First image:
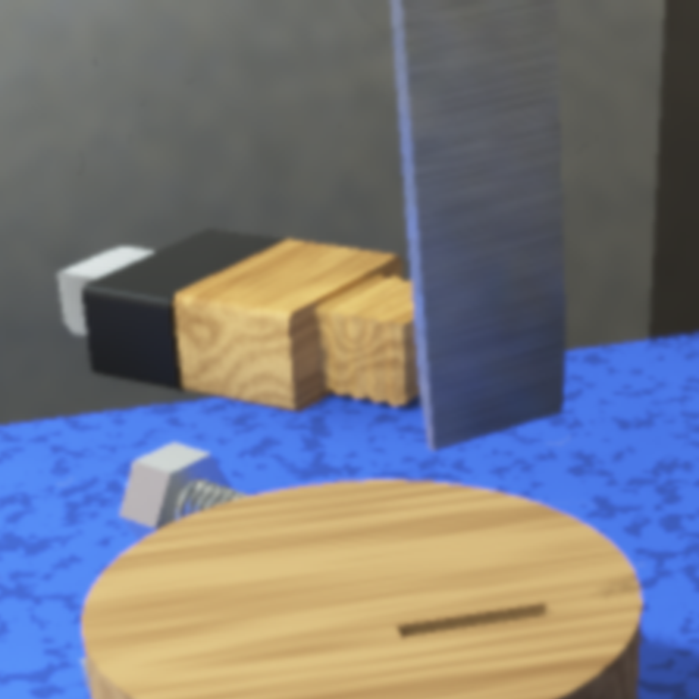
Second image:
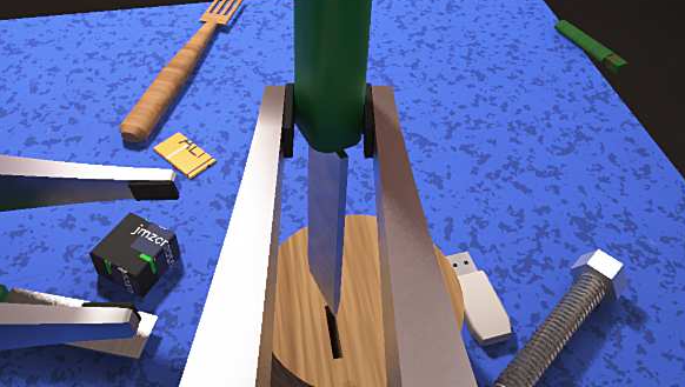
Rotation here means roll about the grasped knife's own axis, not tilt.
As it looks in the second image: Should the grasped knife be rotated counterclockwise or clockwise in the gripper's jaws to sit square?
Clockwise
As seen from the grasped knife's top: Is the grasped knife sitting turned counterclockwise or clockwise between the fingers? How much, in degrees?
Counterclockwise, 25.2 degrees
